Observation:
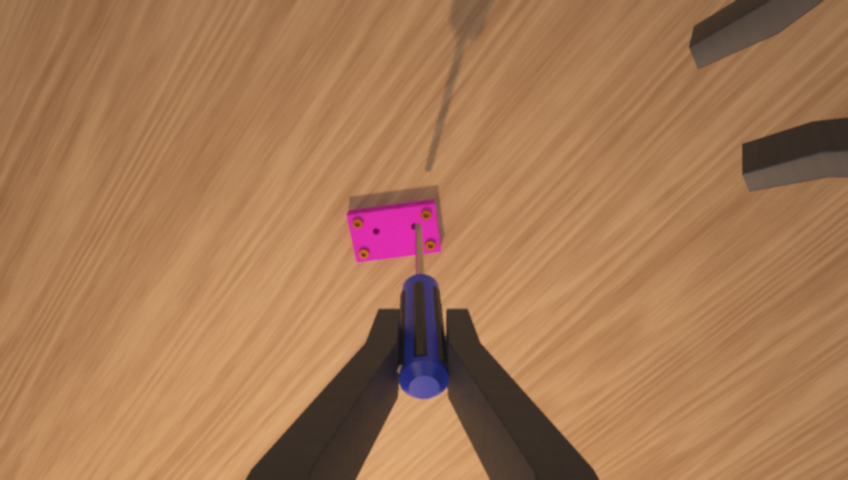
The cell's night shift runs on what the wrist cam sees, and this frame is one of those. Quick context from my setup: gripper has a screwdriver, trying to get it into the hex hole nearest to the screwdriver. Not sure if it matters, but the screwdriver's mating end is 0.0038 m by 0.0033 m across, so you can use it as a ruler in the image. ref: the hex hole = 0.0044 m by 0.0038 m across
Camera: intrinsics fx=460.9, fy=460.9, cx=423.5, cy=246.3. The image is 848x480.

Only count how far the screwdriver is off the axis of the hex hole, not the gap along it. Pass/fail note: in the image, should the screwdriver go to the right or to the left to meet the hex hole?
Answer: To the left

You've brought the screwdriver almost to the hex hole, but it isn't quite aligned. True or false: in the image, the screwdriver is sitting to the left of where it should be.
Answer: False

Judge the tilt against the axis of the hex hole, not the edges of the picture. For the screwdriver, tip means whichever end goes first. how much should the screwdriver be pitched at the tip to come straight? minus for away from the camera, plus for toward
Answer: -3°

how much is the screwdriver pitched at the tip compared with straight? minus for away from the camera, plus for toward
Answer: +3°

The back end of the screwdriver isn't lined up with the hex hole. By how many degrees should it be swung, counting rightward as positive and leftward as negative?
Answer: -2°

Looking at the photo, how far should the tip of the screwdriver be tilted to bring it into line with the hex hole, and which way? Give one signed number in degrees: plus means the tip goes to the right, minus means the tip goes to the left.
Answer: 2°

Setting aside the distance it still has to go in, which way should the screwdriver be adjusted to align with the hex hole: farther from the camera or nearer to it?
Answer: Farther
